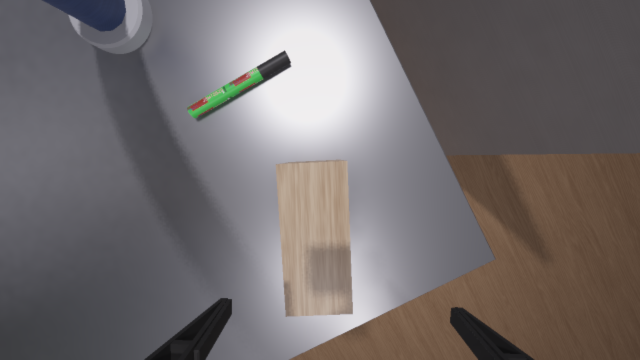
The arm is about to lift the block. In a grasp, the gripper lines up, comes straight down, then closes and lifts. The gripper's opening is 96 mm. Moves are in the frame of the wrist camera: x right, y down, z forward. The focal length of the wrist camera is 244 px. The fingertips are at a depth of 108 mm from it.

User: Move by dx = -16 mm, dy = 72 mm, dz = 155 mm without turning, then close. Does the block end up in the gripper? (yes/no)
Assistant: no

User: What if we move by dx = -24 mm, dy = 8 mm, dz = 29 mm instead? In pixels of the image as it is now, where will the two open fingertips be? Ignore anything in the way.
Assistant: [207, 294] and [378, 300]

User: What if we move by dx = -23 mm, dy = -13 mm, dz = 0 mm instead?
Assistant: [181, 277] and [398, 285]

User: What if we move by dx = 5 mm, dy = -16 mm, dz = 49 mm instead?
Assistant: [268, 241] and [417, 247]

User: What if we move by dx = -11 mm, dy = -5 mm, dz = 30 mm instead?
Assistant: [233, 269] and [402, 276]

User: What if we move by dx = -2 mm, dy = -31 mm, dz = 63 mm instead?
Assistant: [262, 215] and [399, 220]

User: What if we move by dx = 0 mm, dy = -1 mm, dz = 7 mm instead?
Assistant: [238, 296] and [441, 304]

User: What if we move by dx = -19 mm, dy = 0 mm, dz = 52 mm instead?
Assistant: [232, 265] and [378, 270]
